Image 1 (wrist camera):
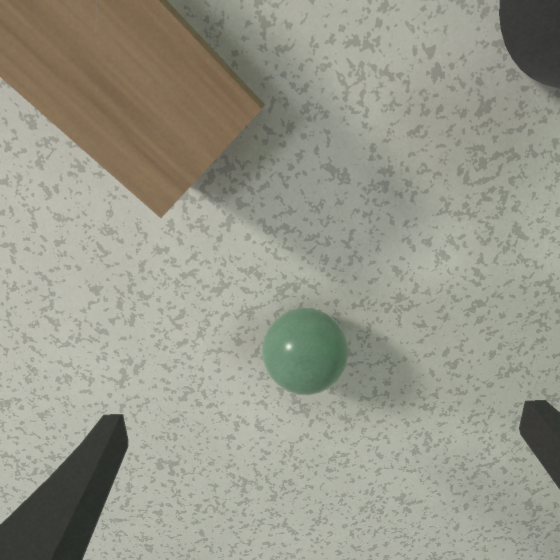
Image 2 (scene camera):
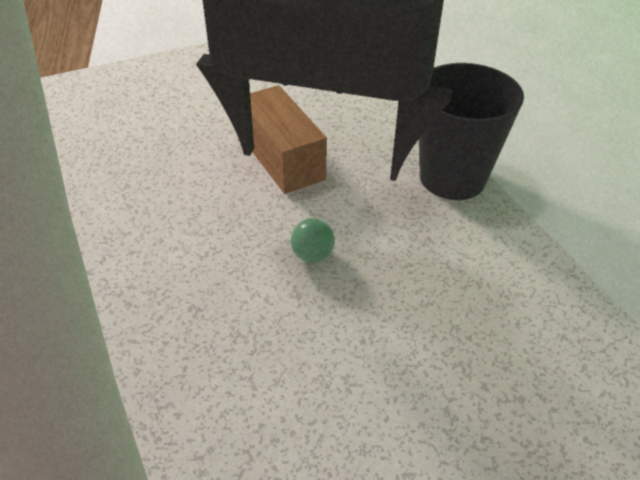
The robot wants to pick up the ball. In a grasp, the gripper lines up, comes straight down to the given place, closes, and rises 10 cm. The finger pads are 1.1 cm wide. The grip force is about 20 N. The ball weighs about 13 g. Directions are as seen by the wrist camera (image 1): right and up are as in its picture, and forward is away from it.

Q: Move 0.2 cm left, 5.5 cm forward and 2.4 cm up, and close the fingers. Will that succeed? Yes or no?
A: No
